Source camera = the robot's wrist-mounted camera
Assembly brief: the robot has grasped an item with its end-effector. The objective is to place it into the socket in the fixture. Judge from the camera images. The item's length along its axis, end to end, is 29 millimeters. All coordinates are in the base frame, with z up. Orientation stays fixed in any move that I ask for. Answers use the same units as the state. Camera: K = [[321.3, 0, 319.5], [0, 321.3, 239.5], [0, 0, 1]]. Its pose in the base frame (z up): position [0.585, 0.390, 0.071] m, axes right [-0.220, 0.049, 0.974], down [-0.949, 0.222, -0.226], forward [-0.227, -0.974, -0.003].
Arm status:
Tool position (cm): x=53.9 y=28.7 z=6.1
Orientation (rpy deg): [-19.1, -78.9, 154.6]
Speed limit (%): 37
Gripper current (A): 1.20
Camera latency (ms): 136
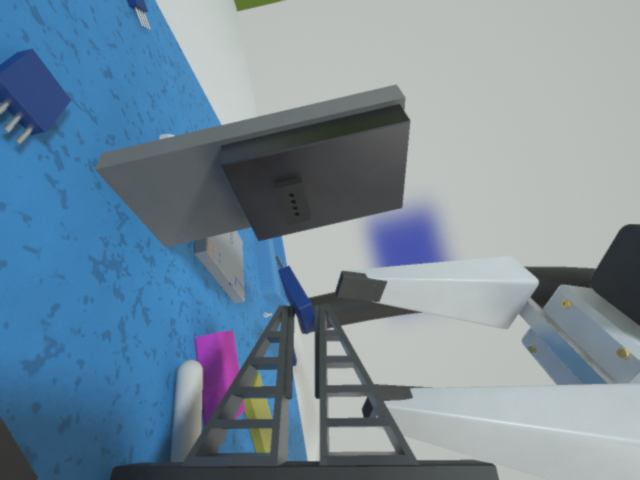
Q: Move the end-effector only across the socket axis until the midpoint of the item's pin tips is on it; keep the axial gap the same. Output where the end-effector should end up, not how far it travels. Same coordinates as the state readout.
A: x=55.2 y=29.8 z=7.2

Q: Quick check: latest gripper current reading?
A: 1.20 A
